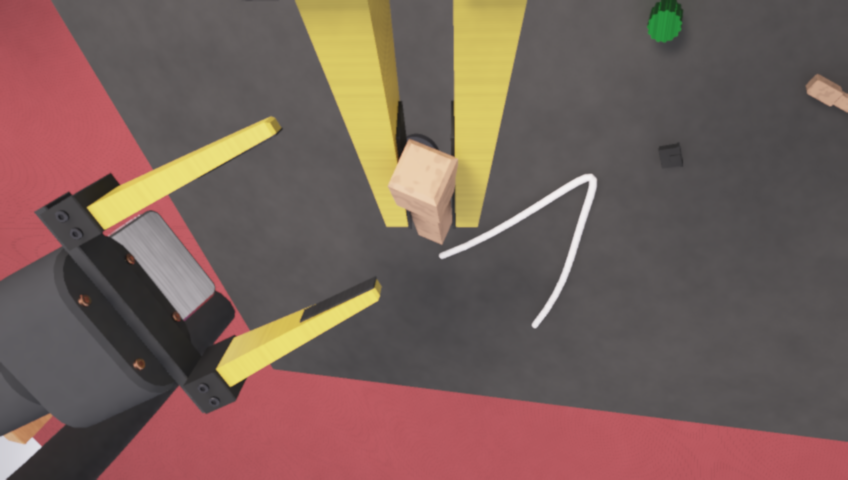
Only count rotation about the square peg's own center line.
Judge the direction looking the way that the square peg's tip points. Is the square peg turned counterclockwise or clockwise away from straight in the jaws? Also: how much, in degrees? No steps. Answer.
23° clockwise
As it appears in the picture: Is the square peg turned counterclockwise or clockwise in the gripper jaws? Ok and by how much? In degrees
23° clockwise
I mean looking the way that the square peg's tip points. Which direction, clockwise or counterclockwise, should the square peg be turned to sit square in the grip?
counterclockwise
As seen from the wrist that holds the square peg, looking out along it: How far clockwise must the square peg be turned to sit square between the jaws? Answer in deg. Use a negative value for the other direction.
-23
